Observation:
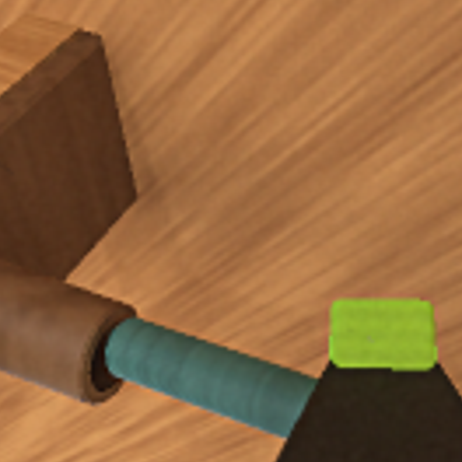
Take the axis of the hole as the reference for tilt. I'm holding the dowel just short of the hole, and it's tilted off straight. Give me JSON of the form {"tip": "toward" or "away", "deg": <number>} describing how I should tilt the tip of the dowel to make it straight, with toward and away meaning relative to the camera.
{"tip": "toward", "deg": 8}
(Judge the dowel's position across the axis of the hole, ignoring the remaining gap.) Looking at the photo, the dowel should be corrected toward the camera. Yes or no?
No
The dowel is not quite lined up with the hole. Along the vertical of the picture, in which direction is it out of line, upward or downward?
Upward
